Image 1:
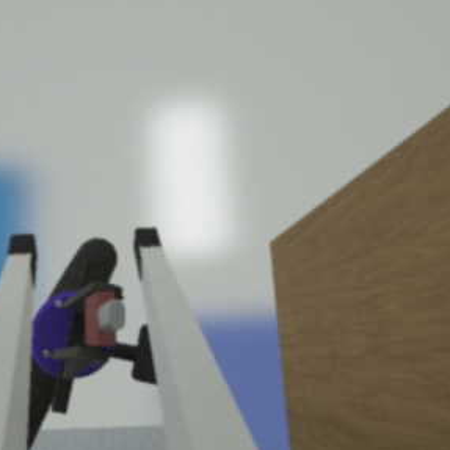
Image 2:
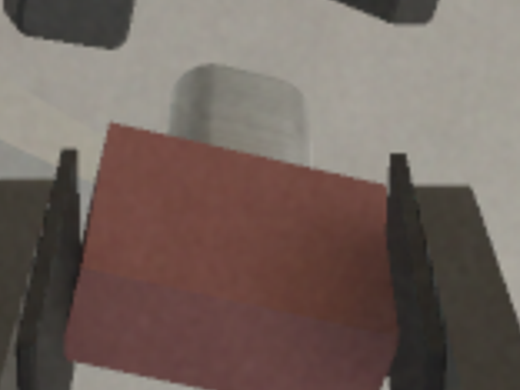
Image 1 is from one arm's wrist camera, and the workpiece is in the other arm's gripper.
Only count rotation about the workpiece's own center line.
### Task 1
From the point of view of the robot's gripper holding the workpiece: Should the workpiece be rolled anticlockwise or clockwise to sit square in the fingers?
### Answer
anticlockwise
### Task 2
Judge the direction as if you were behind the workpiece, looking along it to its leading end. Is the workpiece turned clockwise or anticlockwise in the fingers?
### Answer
clockwise
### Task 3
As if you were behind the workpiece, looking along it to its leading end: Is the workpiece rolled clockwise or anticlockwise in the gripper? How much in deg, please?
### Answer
clockwise, 13.3°
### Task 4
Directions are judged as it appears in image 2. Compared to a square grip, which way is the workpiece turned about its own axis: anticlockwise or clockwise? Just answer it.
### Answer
clockwise
